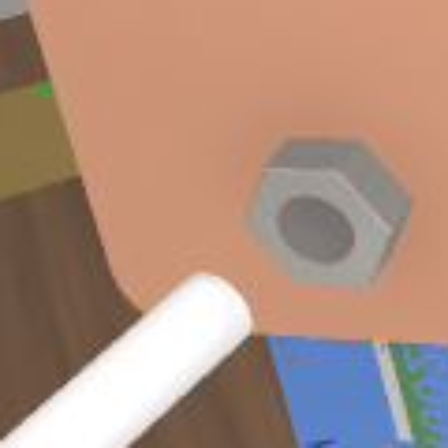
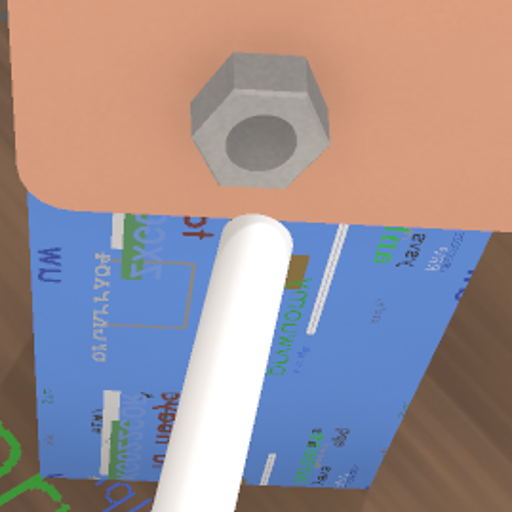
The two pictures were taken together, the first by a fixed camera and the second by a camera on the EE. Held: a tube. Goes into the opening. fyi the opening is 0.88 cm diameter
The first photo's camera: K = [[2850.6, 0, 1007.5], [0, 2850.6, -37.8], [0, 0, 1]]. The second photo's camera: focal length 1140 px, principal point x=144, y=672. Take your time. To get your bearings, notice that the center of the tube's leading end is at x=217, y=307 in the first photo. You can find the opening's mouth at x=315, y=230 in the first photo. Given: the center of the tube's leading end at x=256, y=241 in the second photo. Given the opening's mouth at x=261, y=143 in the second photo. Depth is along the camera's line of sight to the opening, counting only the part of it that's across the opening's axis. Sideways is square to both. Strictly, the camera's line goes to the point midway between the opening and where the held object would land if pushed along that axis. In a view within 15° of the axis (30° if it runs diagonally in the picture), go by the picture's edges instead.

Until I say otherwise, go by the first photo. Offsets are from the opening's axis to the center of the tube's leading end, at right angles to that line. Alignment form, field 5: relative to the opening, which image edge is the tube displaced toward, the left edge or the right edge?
Left edge

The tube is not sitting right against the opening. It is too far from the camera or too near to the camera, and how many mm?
Too near to the camera, by 1 mm.

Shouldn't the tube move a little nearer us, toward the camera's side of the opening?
No

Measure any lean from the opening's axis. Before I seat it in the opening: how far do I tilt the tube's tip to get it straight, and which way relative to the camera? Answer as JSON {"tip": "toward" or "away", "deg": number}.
{"tip": "away", "deg": 7.8}

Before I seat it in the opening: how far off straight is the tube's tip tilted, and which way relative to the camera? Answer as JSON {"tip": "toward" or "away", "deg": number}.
{"tip": "toward", "deg": 7.8}

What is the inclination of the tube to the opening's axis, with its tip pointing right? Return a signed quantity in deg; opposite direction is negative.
9.6

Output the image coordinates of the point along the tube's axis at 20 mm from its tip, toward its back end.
x=82, y=428

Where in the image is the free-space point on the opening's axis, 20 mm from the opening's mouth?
x=230, y=347

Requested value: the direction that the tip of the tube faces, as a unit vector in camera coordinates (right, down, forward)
[0.42, -0.47, 0.77]

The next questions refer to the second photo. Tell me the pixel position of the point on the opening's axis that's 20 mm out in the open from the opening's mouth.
x=266, y=276

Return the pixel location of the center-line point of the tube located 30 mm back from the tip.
x=204, y=462

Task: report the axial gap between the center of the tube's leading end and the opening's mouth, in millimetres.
18 mm

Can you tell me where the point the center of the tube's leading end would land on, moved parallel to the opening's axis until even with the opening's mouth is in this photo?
x=252, y=121

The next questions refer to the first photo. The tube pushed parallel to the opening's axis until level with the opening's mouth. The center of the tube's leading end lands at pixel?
x=294, y=204

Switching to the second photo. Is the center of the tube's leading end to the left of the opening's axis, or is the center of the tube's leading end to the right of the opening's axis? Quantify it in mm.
Left, 1 mm

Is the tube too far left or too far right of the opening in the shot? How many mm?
Left, 1 mm
